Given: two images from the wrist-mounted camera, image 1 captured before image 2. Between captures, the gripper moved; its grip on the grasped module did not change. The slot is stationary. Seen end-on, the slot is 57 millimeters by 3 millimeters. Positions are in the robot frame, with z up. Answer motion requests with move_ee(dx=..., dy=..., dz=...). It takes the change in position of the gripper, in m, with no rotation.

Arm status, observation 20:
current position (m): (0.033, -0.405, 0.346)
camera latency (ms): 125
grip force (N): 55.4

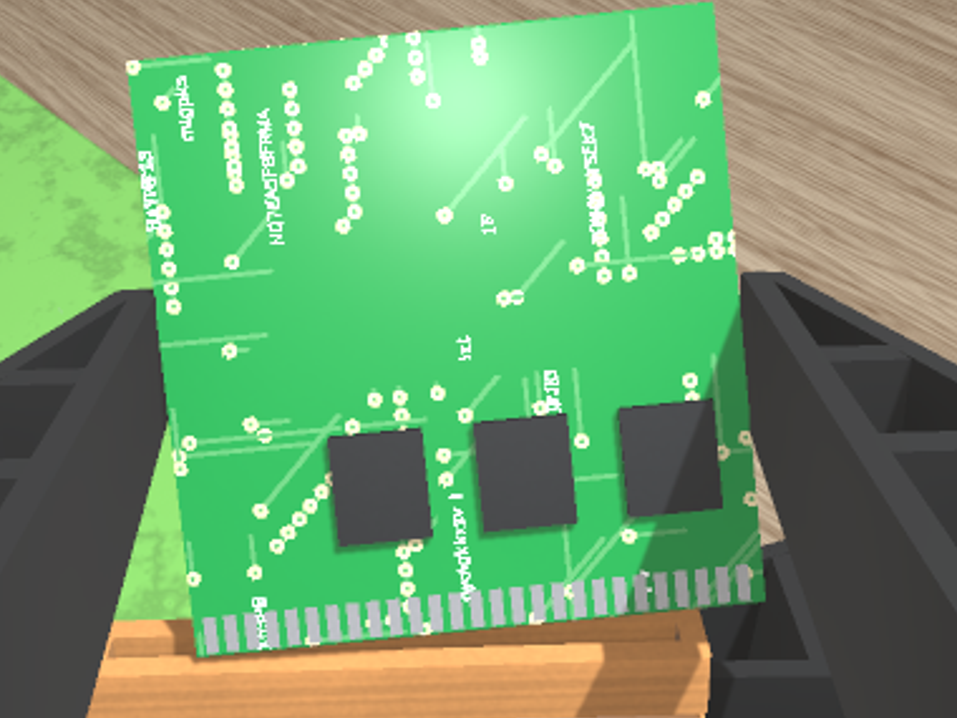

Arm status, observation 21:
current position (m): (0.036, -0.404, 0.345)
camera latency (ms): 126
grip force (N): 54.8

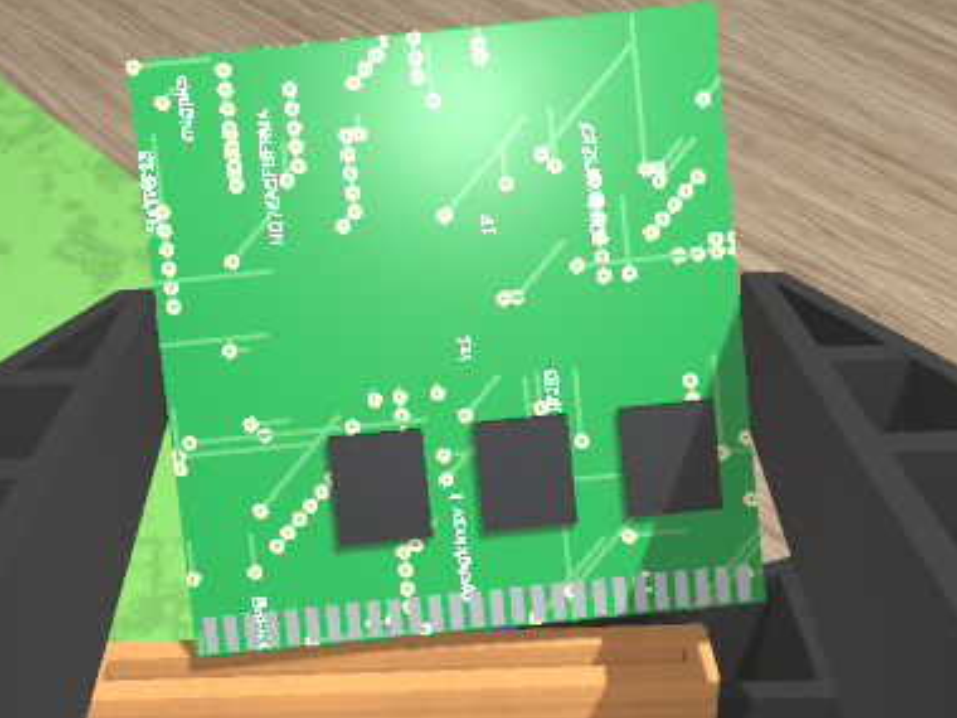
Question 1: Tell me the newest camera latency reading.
126 ms
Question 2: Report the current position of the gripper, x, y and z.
(0.036, -0.404, 0.345)
